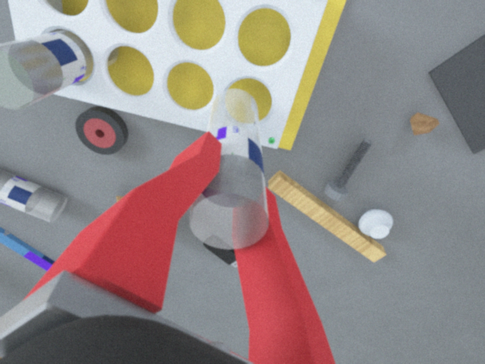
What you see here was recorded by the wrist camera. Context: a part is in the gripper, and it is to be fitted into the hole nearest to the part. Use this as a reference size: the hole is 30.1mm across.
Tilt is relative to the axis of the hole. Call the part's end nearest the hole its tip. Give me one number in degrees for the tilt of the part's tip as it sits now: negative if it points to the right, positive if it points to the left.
+5°
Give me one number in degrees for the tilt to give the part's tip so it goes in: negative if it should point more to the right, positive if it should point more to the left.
-5°
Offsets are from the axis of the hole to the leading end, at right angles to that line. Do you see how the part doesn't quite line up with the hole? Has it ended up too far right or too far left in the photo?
It's ended up too far left.
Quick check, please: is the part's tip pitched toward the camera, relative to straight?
Yes
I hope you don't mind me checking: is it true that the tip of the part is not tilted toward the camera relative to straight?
No
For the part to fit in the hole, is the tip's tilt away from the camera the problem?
No
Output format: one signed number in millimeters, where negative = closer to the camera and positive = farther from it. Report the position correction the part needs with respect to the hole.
-3
